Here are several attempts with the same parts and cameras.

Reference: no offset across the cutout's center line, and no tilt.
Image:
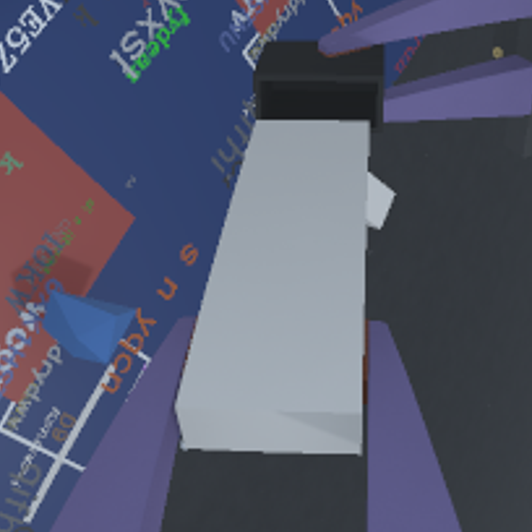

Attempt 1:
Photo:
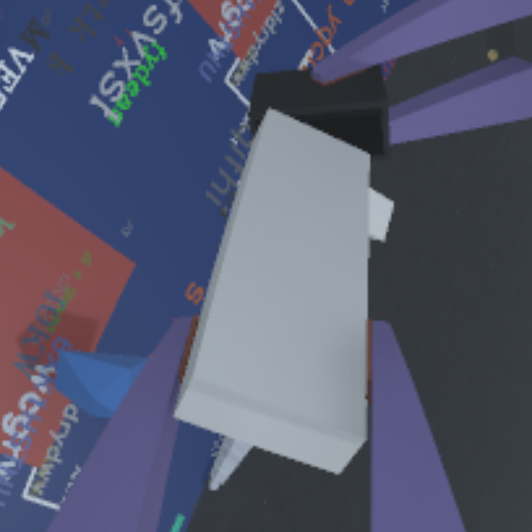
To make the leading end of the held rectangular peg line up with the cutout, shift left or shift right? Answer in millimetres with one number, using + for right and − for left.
3

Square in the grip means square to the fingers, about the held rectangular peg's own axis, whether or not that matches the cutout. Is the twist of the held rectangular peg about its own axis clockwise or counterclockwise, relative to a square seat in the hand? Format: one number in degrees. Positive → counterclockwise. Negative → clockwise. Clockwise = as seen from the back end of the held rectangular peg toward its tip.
-26

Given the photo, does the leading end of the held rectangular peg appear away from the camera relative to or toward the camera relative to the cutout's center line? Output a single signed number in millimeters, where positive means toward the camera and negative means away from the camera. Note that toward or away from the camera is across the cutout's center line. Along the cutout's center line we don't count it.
0

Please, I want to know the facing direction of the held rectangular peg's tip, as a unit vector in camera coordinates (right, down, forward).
[-0.04, -0.60, 0.80]

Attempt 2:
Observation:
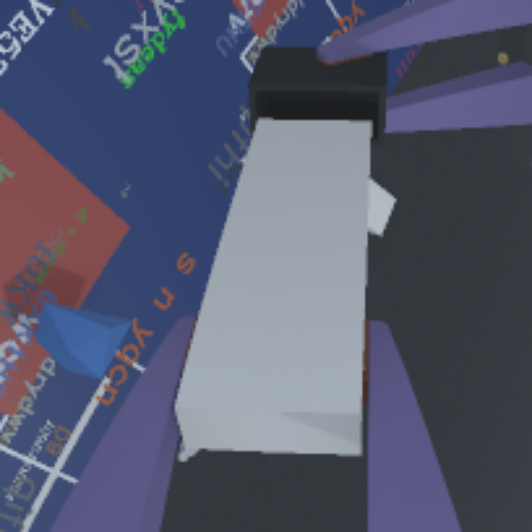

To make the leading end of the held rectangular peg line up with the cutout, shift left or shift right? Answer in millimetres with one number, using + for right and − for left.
0

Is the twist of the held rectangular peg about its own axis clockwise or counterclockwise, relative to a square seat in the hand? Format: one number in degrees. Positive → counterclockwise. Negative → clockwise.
0

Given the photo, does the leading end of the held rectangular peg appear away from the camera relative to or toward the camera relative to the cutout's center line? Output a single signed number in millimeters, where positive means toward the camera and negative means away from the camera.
-2

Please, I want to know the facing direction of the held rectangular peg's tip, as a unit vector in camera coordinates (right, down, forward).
[-0.03, -0.63, 0.78]

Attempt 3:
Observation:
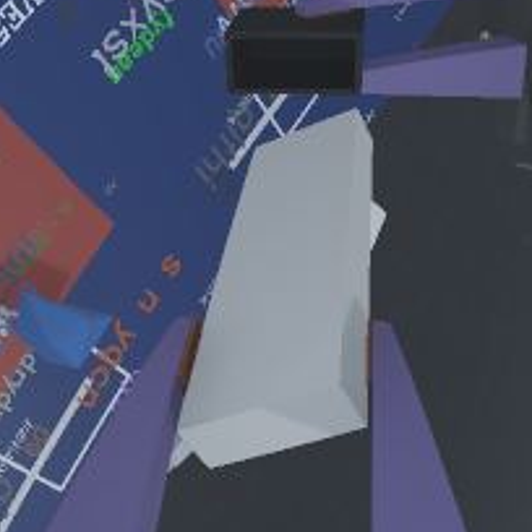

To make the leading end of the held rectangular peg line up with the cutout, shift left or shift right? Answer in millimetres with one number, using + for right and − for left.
-12

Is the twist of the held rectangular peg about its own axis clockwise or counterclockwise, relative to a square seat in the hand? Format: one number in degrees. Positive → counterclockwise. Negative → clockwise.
24

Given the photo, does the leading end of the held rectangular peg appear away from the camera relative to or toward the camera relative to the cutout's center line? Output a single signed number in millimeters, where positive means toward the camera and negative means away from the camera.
-17

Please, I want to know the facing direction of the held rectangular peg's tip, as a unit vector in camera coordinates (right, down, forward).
[-0.03, -0.61, 0.79]

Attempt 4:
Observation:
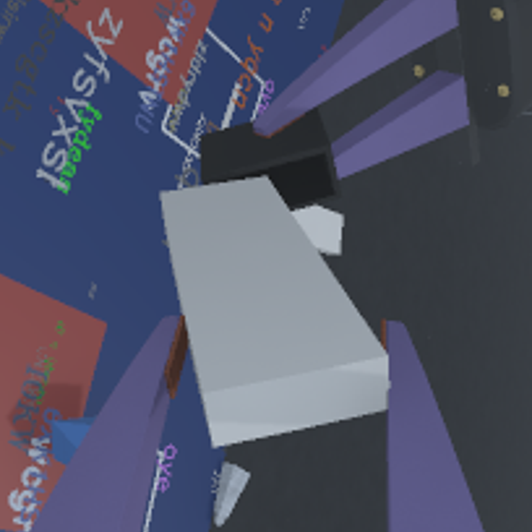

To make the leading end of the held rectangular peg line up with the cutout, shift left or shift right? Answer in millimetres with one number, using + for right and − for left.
18

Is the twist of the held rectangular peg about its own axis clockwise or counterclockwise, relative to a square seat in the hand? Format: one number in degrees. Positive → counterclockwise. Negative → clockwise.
4

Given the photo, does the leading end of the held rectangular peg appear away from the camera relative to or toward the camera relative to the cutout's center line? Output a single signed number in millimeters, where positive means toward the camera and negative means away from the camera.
4

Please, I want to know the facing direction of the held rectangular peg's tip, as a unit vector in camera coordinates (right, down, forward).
[-0.36, -0.41, 0.84]

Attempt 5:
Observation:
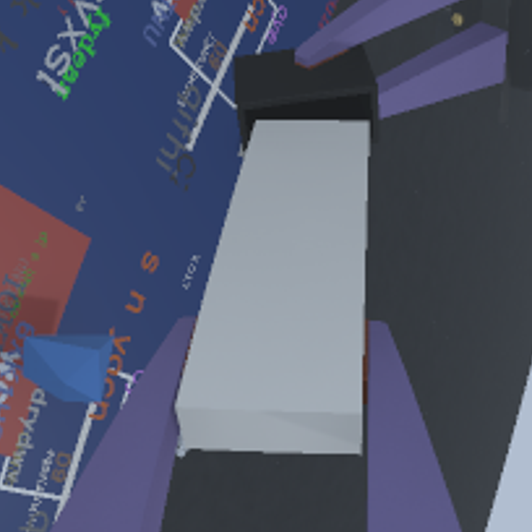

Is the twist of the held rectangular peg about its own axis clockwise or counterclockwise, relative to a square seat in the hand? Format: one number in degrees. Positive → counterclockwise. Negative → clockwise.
0

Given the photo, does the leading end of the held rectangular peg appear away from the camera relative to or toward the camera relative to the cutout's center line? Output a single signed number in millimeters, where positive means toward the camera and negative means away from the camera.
-2

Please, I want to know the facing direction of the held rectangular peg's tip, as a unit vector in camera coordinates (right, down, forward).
[-0.03, -0.63, 0.78]

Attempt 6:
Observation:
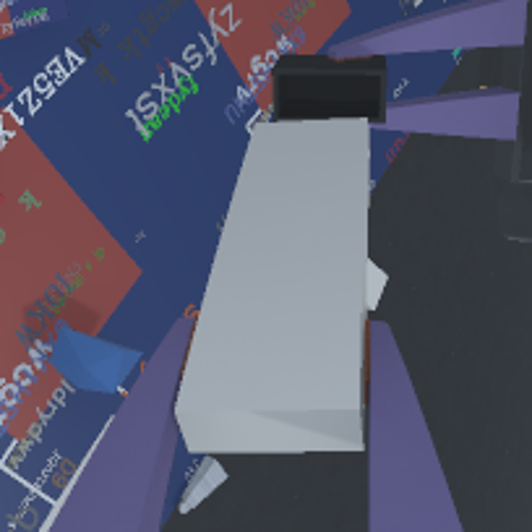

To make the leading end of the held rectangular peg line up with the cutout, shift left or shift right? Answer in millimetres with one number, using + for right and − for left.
2

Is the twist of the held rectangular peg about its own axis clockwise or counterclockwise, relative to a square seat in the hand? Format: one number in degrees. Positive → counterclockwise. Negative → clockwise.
4

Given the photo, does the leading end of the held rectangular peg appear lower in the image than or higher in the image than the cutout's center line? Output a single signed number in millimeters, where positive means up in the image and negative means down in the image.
0

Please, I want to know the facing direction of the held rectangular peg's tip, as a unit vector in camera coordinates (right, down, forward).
[-0.03, -0.63, 0.78]

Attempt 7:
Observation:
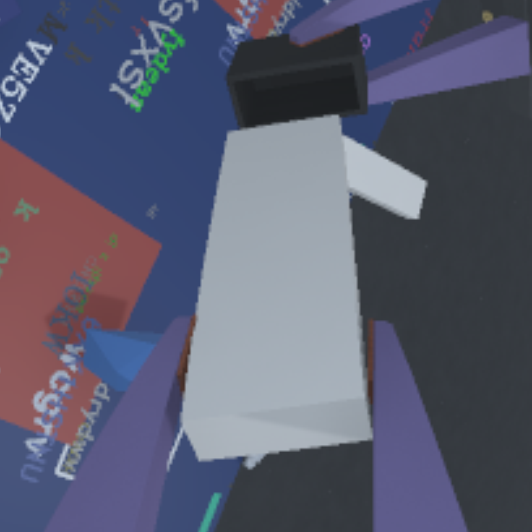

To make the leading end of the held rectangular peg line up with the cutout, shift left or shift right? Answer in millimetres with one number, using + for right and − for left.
1

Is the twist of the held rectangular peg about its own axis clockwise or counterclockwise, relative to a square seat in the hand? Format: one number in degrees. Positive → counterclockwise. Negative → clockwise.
8

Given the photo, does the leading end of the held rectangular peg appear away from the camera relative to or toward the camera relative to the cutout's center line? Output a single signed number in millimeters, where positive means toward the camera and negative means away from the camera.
-6

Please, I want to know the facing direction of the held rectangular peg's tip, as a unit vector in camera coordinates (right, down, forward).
[-0.12, -0.62, 0.78]
